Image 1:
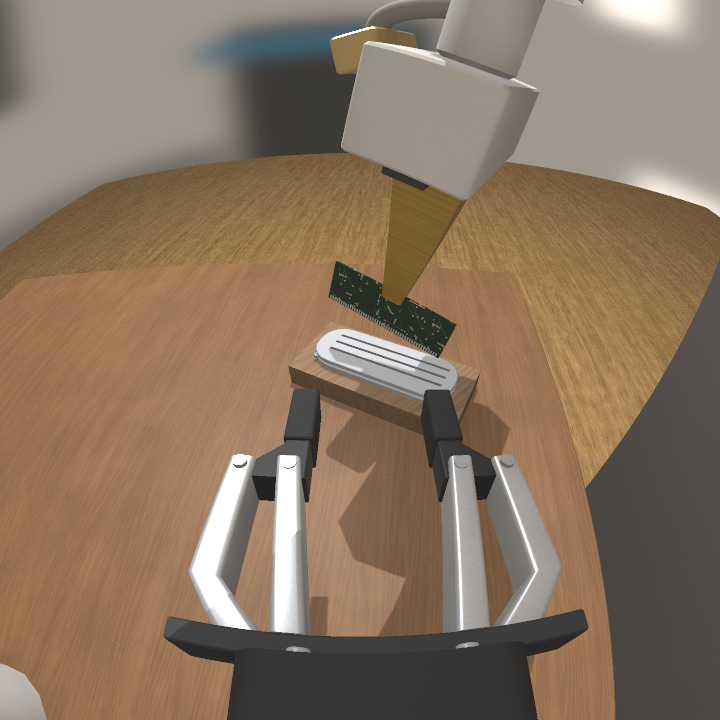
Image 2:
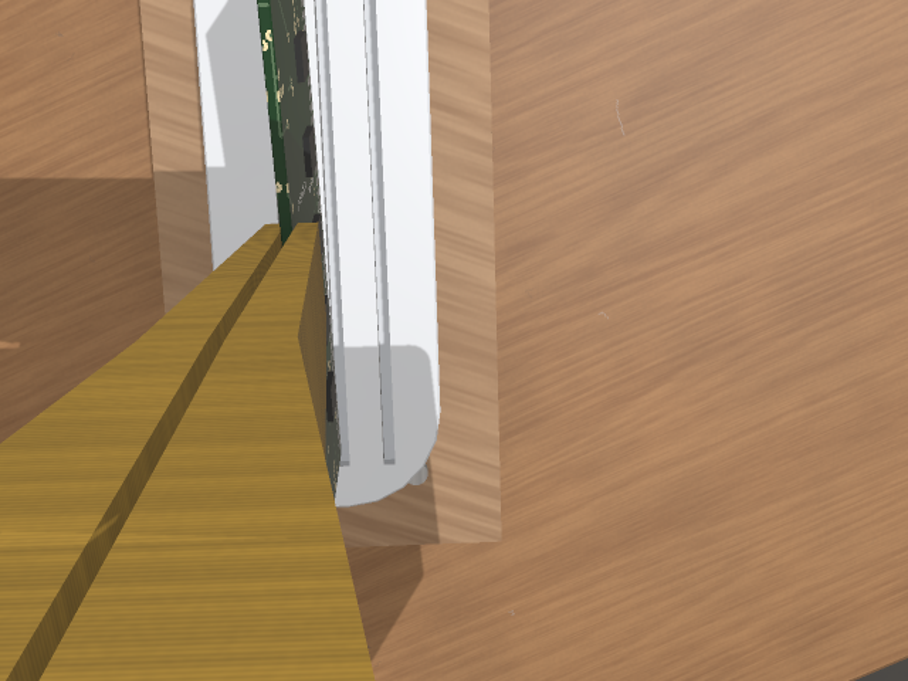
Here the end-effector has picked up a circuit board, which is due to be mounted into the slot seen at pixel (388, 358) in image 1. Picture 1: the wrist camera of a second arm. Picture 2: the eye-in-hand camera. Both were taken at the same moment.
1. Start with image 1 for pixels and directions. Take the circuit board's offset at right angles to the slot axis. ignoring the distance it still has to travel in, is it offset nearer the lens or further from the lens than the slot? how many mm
further from the lens, 3 mm

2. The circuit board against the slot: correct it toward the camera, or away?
toward the camera

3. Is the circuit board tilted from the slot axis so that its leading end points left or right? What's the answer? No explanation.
left

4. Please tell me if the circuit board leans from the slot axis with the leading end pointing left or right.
left

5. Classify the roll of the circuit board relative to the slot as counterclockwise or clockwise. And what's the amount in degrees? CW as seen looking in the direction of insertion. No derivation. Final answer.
0 deg

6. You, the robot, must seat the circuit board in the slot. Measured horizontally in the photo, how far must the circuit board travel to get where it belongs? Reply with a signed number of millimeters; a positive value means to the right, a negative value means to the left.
+5 mm

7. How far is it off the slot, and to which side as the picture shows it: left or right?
5 mm to the left

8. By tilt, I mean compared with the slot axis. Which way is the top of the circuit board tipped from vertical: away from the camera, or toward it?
toward
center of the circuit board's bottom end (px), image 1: (382, 326)
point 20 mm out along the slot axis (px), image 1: (388, 339)
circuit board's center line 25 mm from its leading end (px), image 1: (390, 302)
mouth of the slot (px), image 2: (331, 225)
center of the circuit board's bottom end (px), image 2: (316, 202)
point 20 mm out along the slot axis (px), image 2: (321, 233)
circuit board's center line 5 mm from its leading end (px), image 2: (313, 212)
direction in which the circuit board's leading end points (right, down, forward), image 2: [-0.02, -0.44, 0.90]
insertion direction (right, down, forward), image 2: [-0.03, -0.18, 0.98]
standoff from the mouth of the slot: 30 mm
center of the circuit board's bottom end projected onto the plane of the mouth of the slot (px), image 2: (331, 194)
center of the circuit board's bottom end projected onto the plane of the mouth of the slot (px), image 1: (381, 356)
